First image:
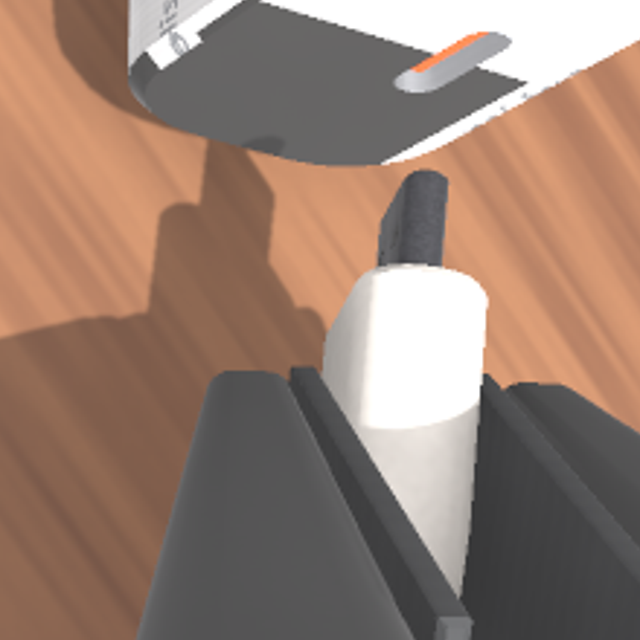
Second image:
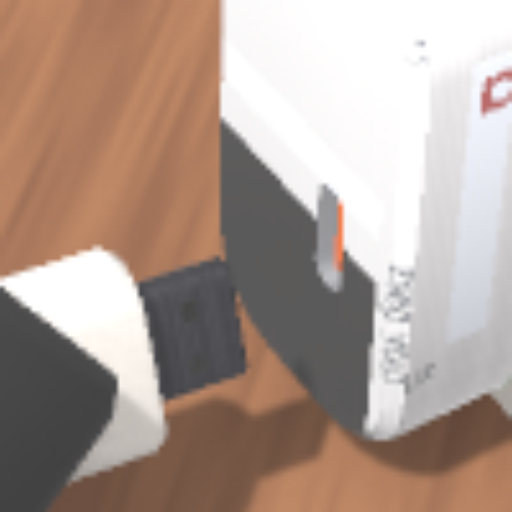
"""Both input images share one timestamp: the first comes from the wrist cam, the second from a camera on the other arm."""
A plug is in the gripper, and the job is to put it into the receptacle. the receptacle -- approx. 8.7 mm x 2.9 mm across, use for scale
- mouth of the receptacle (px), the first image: [451, 62]
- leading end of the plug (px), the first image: [413, 199]
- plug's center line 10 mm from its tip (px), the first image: [400, 360]
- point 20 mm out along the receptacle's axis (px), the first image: [452, 398]
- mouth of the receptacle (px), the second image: [329, 238]
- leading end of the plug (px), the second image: [233, 315]
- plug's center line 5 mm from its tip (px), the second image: [162, 338]
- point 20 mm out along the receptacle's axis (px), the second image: [57, 356]
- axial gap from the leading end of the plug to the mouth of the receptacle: 7 mm
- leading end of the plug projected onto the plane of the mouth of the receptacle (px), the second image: [327, 273]
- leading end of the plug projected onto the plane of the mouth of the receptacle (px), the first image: [414, 83]
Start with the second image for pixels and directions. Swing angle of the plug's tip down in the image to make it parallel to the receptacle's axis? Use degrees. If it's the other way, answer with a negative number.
-5
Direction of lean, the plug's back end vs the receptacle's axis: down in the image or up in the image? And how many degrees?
up, 5 degrees
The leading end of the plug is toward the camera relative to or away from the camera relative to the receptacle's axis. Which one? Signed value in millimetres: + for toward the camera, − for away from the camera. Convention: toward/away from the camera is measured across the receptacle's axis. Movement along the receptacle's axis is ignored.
-3
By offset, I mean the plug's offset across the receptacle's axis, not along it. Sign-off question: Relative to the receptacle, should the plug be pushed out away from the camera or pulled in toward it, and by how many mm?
In toward the camera, 3 mm
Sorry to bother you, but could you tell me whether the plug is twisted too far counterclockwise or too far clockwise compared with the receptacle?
Counterclockwise
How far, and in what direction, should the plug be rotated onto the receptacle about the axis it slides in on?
24 degrees clockwise
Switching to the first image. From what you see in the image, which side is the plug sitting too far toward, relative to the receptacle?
The left
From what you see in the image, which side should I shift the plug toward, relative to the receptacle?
The right
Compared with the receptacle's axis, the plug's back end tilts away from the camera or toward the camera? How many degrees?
toward, 4 degrees
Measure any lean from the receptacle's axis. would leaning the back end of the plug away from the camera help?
yes
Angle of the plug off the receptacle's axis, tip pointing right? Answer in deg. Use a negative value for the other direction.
4
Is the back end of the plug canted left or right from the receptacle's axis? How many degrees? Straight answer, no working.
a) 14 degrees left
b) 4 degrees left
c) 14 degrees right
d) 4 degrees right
b
